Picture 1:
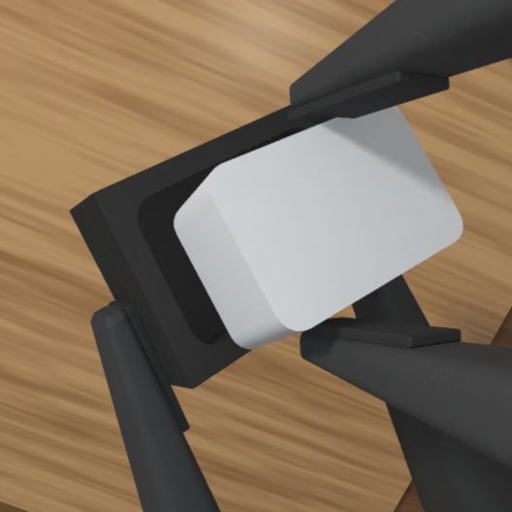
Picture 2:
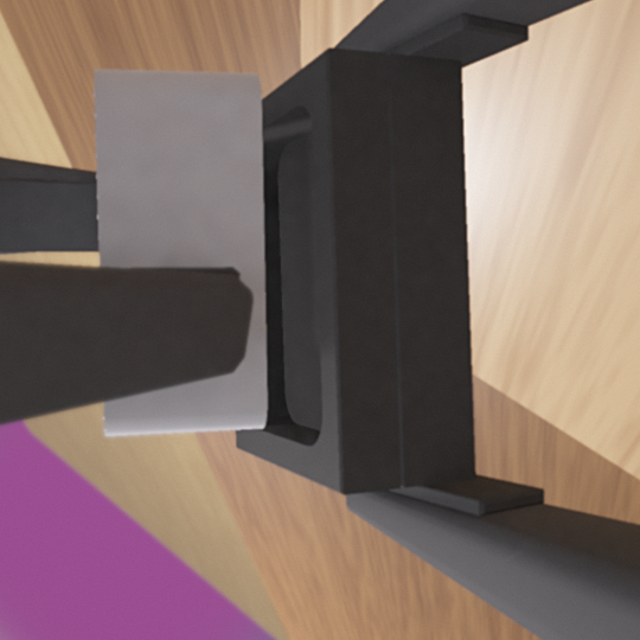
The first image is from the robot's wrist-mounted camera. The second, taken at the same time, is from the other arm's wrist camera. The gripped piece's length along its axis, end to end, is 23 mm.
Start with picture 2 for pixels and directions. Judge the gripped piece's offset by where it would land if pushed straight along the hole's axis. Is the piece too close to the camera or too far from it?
Too close

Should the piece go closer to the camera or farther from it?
Farther

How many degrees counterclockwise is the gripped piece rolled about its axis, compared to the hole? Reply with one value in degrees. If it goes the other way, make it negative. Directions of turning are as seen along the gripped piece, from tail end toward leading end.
-3

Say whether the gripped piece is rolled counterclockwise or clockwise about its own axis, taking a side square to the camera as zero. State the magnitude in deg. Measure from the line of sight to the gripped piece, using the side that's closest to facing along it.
2° counterclockwise

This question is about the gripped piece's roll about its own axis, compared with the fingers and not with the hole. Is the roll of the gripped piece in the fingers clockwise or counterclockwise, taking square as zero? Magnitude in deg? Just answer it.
22° counterclockwise

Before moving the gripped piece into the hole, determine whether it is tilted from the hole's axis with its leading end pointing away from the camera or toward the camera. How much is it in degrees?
11° toward
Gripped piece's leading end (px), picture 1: (295, 238)
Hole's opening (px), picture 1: (259, 229)
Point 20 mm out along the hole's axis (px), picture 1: (303, 215)
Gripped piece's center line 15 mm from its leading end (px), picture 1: (326, 218)
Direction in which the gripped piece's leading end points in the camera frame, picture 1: [-0.38, 0.29, 0.88]
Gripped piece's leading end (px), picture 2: (245, 255)
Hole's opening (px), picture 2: (273, 280)
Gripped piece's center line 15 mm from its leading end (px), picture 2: (154, 257)
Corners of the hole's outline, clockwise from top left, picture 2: (234, 147), (311, 95), (323, 451), (243, 424)
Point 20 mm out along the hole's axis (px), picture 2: (161, 282)
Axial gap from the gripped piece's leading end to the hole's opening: 7.0 mm
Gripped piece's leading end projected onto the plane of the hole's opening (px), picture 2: (284, 255)
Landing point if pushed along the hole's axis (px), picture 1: (280, 242)
